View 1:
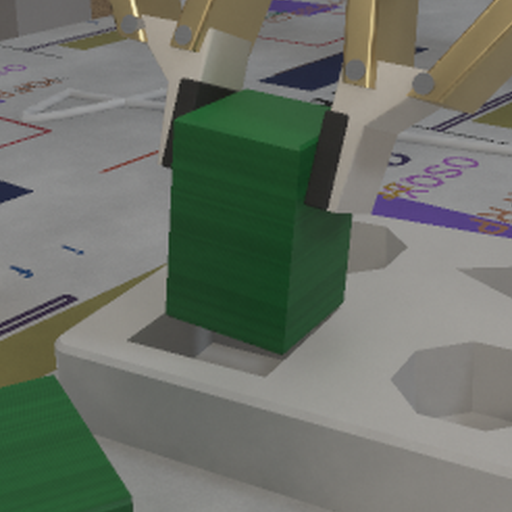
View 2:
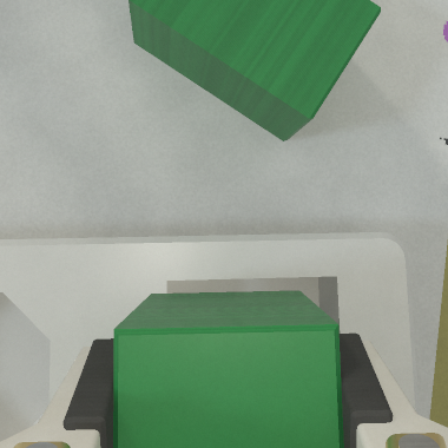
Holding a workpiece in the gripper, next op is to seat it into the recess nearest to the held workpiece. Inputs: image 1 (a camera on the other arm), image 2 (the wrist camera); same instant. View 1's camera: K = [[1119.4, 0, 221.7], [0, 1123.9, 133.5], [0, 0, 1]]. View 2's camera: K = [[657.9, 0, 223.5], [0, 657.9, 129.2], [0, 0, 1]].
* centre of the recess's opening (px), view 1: (235, 324)
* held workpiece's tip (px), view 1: (256, 310)
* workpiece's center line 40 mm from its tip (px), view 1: (267, 152)
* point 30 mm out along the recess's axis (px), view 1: (230, 209)
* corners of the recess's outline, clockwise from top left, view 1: (125, 340), (210, 280), (339, 308), (265, 377)
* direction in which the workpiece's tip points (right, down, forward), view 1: [-0.06, 0.95, 0.32]
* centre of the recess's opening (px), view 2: (255, 368)
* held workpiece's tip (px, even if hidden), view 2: (227, 368)
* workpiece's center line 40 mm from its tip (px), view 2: (228, 427)
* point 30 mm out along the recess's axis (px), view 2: (280, 399)
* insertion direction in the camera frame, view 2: [-0.09, 0.18, 0.98]
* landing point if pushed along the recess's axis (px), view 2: (224, 364)
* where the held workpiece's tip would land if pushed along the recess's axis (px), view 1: (256, 332)
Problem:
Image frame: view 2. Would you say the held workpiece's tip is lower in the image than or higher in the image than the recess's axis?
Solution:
higher
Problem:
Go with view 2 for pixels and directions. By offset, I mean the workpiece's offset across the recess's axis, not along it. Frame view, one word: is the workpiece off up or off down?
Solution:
up
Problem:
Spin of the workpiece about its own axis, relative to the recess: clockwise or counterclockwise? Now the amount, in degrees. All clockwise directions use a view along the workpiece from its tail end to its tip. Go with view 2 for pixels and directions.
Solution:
0°
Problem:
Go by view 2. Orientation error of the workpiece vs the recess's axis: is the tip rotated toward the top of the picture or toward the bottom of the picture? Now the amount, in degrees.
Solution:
up, 2°
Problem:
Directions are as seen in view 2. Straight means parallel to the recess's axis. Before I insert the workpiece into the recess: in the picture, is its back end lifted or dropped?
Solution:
Dropped
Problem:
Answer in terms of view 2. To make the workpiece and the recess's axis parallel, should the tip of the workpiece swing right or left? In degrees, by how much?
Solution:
left, 5°
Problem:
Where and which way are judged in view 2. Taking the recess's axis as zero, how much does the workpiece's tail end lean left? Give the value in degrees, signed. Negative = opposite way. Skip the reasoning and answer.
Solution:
5
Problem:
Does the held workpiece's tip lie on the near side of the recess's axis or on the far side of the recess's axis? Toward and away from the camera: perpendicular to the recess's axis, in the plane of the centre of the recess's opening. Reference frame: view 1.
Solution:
near side
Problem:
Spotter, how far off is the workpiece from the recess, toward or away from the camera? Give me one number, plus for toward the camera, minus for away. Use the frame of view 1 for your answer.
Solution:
+4.5 mm
